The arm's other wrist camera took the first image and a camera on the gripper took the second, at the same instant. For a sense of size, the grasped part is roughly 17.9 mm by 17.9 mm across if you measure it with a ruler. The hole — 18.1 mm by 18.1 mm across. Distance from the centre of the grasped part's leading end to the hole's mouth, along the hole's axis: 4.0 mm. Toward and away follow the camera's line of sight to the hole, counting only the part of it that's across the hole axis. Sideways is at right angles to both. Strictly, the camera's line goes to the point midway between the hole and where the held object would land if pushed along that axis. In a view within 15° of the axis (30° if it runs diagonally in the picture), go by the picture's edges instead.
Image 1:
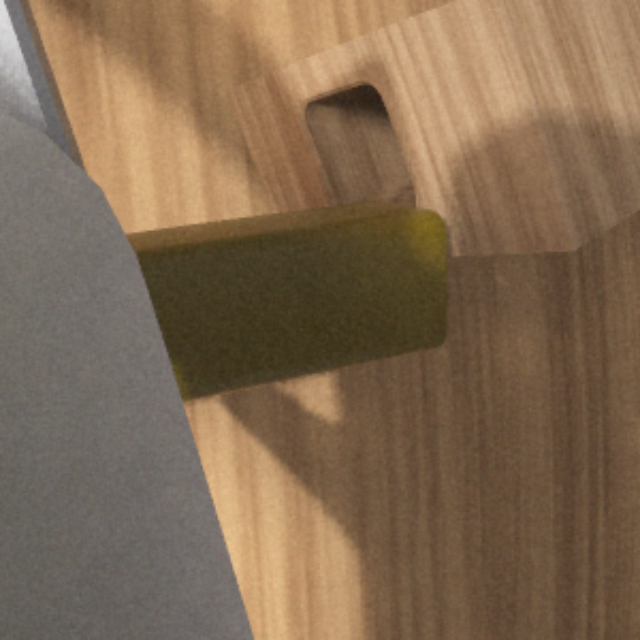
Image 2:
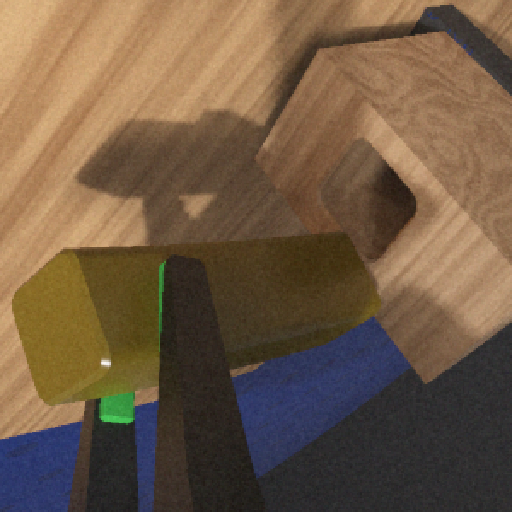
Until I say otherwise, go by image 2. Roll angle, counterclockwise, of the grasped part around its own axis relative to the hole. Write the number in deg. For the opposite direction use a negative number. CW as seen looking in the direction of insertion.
-9
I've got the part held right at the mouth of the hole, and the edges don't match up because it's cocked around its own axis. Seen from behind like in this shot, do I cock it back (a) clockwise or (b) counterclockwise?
b
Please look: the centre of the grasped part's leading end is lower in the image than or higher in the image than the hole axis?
Lower
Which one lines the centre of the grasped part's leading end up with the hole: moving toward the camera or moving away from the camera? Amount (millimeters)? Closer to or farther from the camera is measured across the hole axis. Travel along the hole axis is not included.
Toward, 12.2 mm
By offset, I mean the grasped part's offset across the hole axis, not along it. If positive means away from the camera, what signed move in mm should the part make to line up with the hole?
-12.2 mm
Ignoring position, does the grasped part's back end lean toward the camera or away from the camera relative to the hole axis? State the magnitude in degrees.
Toward, 12 degrees
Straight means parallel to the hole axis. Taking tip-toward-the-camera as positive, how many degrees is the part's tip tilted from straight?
-12 degrees
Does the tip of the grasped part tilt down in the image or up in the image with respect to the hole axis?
Down
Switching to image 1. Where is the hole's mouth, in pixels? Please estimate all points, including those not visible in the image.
[355, 155]
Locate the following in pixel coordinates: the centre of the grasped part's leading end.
[408, 271]
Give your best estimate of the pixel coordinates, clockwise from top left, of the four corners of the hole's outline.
[296, 106], [373, 81], [418, 210], [338, 220]
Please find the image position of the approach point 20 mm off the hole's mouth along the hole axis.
[242, 202]
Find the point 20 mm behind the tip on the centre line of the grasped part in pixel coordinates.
[280, 292]
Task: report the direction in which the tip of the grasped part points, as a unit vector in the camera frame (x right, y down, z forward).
[0.94, -0.20, 0.28]
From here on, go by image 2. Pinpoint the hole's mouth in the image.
[364, 201]
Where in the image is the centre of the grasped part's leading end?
[332, 288]
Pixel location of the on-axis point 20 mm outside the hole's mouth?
[288, 228]
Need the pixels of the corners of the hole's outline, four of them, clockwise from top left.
[358, 133], [420, 205], [368, 266], [313, 196]
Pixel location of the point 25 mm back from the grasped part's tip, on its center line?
[246, 304]
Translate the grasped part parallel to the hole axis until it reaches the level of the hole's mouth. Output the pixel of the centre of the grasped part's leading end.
[346, 282]
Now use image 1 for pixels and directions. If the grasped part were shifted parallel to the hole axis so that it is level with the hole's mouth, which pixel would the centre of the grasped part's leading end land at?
[428, 260]
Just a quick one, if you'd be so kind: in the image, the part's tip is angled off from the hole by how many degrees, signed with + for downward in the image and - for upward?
+14°
